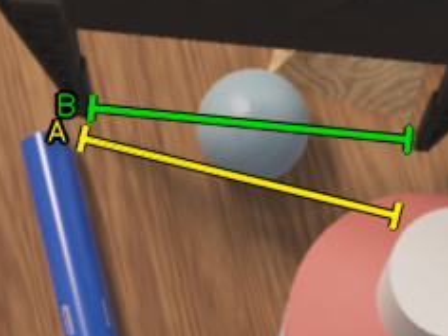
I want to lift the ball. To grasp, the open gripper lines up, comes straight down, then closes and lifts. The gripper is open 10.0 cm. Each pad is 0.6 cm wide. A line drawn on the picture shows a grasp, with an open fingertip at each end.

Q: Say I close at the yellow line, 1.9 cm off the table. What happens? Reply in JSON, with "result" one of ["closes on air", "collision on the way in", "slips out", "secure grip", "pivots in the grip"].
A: {"result": "slips out"}
